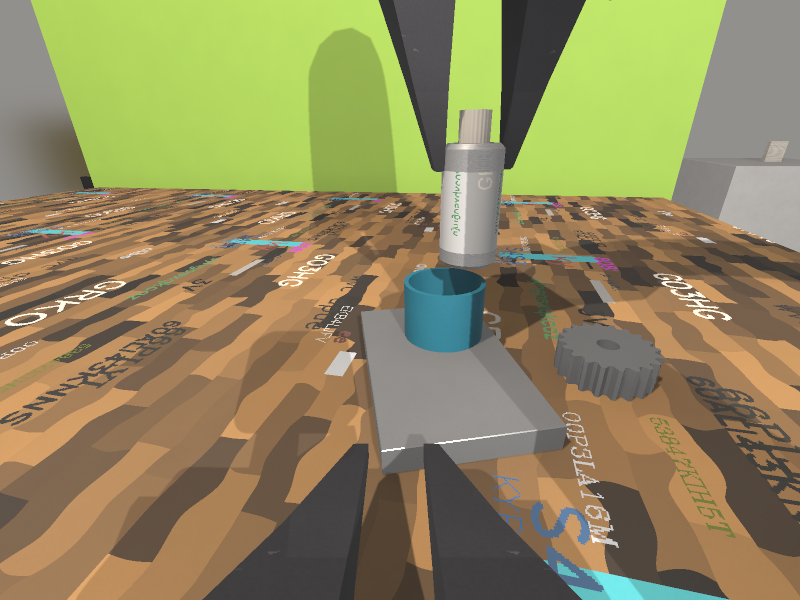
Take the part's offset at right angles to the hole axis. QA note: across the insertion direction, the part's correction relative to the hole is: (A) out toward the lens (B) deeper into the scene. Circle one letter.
A
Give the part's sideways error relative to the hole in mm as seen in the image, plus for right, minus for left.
+9.7 mm
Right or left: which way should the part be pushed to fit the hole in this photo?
It should be pushed to the left.
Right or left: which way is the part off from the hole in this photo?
It's off to the right.
